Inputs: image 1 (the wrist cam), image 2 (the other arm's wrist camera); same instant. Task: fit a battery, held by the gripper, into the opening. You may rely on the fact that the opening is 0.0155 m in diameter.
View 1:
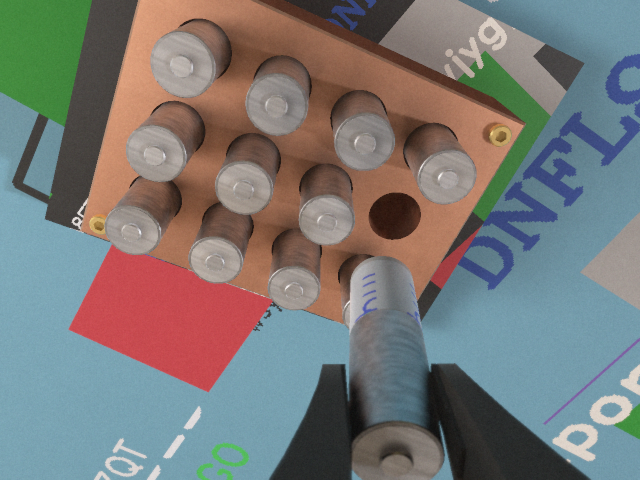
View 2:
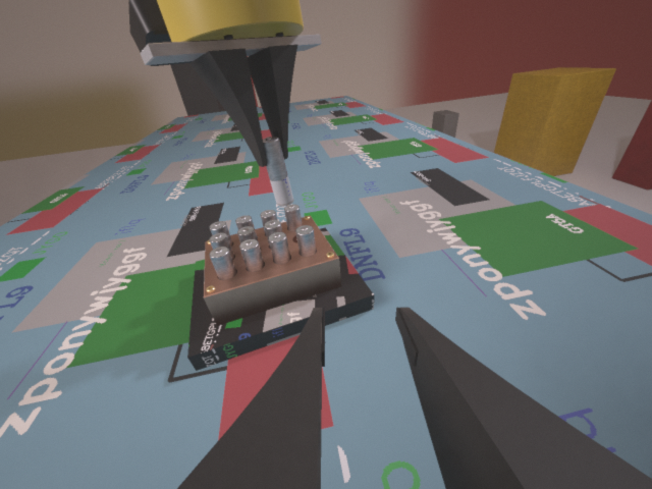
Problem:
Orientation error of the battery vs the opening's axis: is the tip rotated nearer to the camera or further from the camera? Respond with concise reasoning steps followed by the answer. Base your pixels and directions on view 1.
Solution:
If it were straight, the battery would be seen about 33° from end-on
It's seen about 31° from end-on
Its rear end leans 33 - 31 = 2° nearer to the camera, so its tip points further from the camera
=> Further
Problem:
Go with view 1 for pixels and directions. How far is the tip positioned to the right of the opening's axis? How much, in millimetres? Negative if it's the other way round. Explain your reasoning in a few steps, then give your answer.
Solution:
Tip at (381, 282), opening at (394, 216)
Gap along the axis ≈ 39.0 mm
Pushed straight in, it lands at (367, 211)
Its miss has a component of 25.0 px to the left
Scale that way ≈ 3.42 px/mm
Offset = 25.0 / 3.42 = 7.3 mm
=> -7.3
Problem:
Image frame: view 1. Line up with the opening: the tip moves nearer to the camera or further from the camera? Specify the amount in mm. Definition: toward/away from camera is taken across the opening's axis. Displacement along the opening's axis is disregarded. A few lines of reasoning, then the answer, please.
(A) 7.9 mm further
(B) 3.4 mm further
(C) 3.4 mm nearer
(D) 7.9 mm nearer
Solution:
View 1: tip at (381, 282), opening at (394, 216)
View 2: tip at (285, 202), opening at (301, 238)
Let g be the gap along the axis, d the offset away from view 1's camera, and s the offset to the right in view 1
s ≈ -7.3 mm
In view 1 it looks 13.7 mm out along the axis: 0.44 g + 0.9 d + 0.05 s = 13.7
In view 2 it looks 31.3 mm out along the axis: 0.85 g - 0.35 d + 0.4 s = 31.3
Solving: g = 38.9 mm, d = -3.4 mm
=> B
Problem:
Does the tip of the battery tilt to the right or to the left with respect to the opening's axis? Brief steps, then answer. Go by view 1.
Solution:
Tip at (381, 282)
50 mm back along its center line: (396, 458)
If it were straight, that would be at (416, 462)
The difference has a component of 18.7 px to the left
At about 6.79 px/mm, that's 18.7 / 6.79 = 2.8 mm
Its rear end leans asin(2.8 / 50) = 3° that way, so its tip points to the right
=> Right
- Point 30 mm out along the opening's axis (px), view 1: (409, 268)
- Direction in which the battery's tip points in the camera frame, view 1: [0.06, -0.45, 0.89]
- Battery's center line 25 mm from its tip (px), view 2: (277, 173)
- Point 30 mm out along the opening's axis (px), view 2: (295, 208)
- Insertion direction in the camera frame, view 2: [0.09, 0.82, 0.56]
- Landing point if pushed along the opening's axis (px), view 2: (293, 241)
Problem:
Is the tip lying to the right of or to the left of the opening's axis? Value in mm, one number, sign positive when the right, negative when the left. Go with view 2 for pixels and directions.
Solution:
-7.6
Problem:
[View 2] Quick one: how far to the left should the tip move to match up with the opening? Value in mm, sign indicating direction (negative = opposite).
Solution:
-7.6
